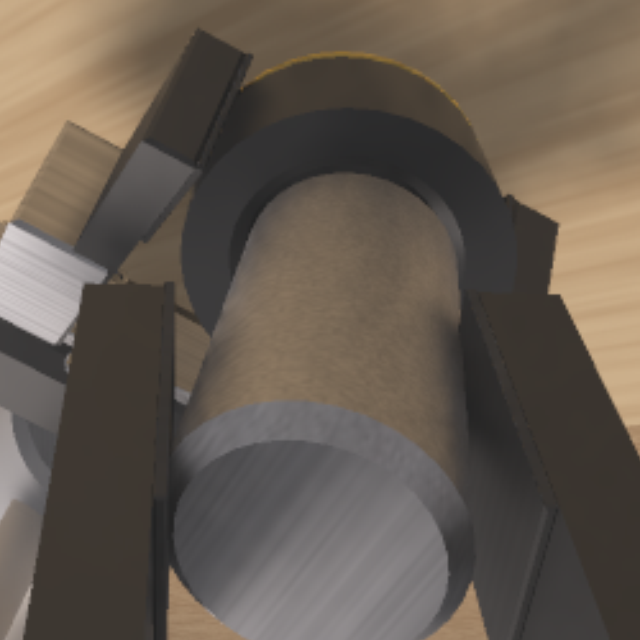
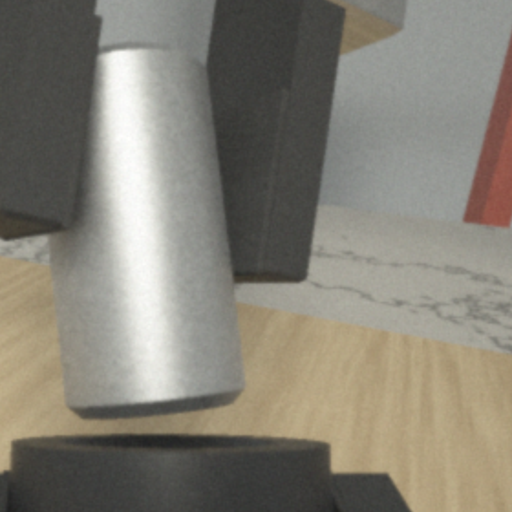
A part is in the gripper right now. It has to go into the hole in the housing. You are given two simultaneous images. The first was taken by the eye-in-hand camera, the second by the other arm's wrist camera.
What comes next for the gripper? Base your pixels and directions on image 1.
Tilt the part's back end 6 deg right, pivoting on its tip. Shift the part 1 mm left and 2 mm away from the camera. Then push it straight in.
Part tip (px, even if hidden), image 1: (350, 261)
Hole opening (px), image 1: (345, 263)
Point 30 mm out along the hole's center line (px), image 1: (357, 415)
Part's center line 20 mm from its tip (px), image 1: (336, 353)
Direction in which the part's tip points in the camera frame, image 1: [0.23, -0.32, 0.92]
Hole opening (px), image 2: (165, 441)
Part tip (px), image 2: (156, 410)
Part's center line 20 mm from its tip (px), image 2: (139, 269)
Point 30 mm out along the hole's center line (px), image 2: (162, 224)
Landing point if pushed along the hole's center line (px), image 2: (156, 439)
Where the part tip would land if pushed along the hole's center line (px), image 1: (348, 245)
